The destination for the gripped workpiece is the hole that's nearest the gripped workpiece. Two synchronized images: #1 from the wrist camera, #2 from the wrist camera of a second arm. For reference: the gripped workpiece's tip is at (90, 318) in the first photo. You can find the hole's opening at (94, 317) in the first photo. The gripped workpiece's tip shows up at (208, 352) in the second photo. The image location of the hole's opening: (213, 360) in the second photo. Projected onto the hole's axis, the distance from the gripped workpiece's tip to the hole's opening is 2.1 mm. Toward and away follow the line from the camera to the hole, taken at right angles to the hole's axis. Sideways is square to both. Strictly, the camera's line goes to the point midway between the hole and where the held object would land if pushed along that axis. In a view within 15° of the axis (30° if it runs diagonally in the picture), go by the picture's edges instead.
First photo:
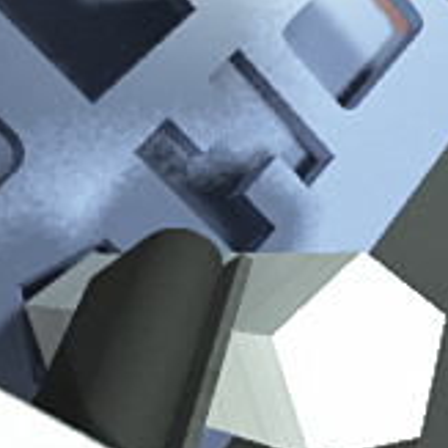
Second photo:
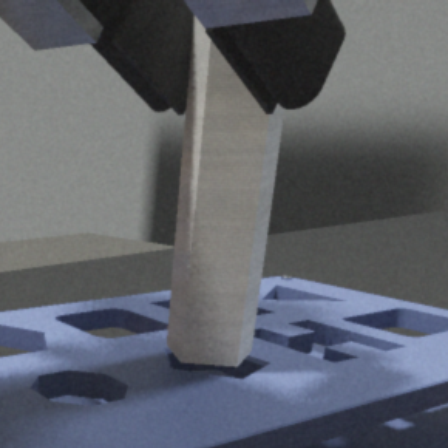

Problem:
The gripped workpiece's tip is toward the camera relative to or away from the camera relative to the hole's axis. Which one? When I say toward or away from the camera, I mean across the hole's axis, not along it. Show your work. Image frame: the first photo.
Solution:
The first photo: tip at (90, 318), hole at (94, 317)
The second photo: tip at (208, 352), hole at (213, 360)
Let g be the gap along the axis, d the offset away from the first photo's camera, and s the offset downward in the first photo
s ≈ 0.2 mm
In the first photo it looks -0.6 mm out along the axis: 0.33 g + 0.94 d = -0.6
In the second photo it looks 1.9 mm out along the axis: 0.95 g - 0.01 d - 0.3 s = 1.9
Solving: g = 2.0 mm, d = -1.4 mm
Answer: Toward
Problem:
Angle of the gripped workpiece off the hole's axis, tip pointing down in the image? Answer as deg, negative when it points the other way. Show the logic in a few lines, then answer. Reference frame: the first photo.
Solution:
Tip at (90, 318)
50 mm back along its center line: (214, 336)
If it were straight, that would be at (222, 317)
The difference has a component of 18.8 px down in the image
At about 7.68 px/mm, that's 18.8 / 7.68 = 2.4 mm
Its back end leans asin(2.4 / 50) = 3° that way, so its tip points up in the image
Answer: -3
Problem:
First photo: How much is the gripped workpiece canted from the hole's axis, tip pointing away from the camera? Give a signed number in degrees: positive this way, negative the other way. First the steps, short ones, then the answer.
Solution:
If it were straight, the gripped workpiece would be seen about 19° from end-on
It's seen about 18° from end-on
Its back end leans 19 - 18 = 1° toward the camera, so its tip points away from the camera
Answer: +1
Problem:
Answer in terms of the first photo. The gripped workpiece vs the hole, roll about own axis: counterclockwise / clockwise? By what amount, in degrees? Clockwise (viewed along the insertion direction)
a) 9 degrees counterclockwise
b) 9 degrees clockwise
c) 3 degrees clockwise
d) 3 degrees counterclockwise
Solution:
a
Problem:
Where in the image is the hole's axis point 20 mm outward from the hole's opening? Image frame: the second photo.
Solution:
(223, 282)
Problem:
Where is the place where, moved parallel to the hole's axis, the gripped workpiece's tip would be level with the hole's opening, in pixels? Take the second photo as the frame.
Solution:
(207, 359)
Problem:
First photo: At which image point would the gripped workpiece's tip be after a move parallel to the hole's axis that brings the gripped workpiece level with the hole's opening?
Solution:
(85, 318)
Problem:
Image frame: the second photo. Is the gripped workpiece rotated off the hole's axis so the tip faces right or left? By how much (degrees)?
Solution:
1 degree right
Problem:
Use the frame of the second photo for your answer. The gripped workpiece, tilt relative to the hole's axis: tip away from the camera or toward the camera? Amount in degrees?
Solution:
3 degrees away
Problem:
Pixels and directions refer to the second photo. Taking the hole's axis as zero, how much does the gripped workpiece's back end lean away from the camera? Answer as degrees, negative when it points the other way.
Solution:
-3
